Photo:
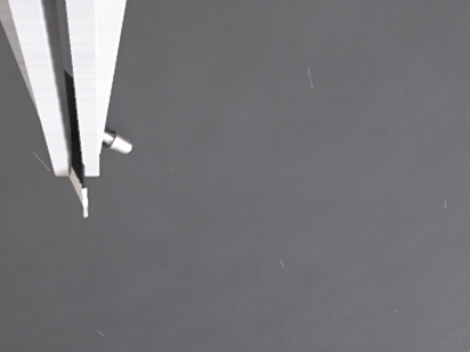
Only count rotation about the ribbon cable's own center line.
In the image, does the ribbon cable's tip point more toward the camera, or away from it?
away
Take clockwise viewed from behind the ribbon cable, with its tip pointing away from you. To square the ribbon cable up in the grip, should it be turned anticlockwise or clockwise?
clockwise
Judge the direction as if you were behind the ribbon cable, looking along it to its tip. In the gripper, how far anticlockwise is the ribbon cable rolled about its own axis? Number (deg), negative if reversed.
+16
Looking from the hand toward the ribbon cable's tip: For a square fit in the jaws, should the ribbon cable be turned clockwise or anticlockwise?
clockwise
